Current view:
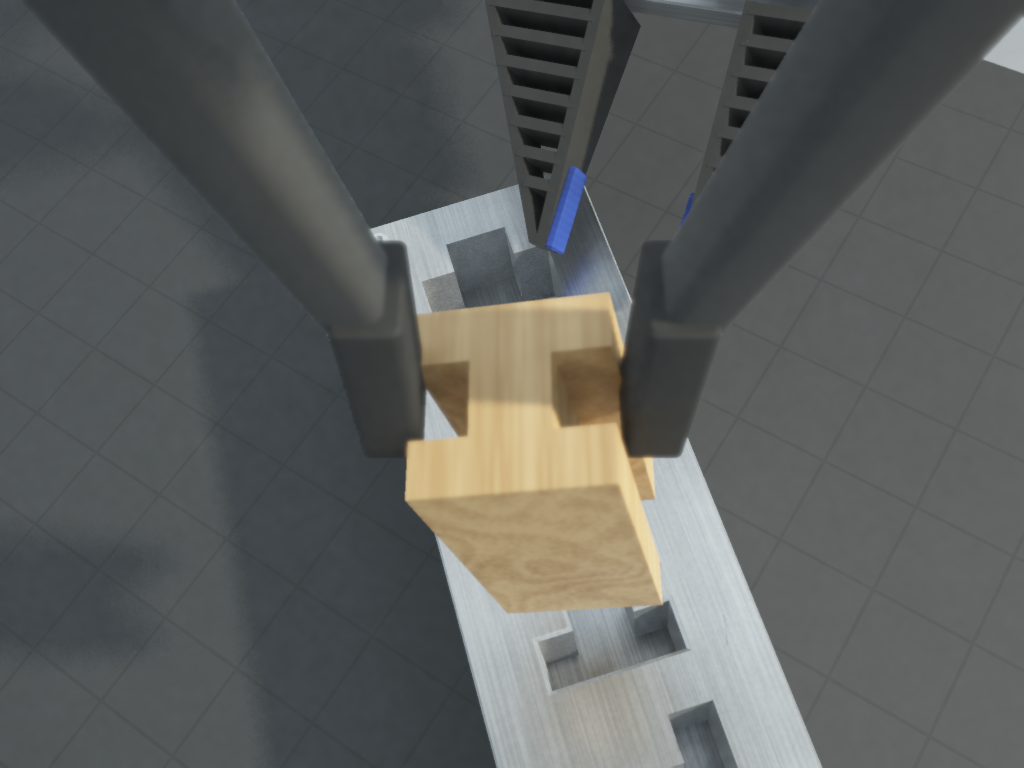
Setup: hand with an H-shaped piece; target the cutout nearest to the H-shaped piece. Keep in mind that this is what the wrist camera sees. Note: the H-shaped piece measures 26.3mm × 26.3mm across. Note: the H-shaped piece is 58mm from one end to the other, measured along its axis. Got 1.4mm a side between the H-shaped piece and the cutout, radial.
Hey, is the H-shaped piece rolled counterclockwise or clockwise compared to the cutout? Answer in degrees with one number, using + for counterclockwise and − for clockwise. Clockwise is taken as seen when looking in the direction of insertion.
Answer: -16

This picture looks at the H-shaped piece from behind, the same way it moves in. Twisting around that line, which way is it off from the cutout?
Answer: Clockwise.

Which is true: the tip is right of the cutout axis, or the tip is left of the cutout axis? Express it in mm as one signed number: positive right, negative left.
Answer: -0.9

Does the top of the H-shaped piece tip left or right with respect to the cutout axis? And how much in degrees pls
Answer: Left, 6°

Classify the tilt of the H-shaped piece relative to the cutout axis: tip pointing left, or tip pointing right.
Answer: Right
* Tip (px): (581, 534)
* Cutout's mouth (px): (597, 602)
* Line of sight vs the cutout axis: 16°
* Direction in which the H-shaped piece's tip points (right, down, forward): [0.21, 0.43, 0.88]
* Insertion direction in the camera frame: [0.11, 0.46, 0.88]
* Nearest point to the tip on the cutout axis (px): (586, 532)
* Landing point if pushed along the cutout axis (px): (593, 603)
